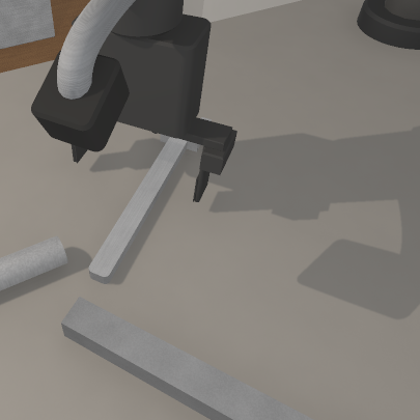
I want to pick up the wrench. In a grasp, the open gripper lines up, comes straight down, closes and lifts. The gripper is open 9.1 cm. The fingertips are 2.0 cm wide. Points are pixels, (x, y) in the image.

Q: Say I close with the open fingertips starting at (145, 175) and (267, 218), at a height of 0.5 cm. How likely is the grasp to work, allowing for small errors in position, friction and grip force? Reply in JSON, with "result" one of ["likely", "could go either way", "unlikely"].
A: {"result": "could go either way"}
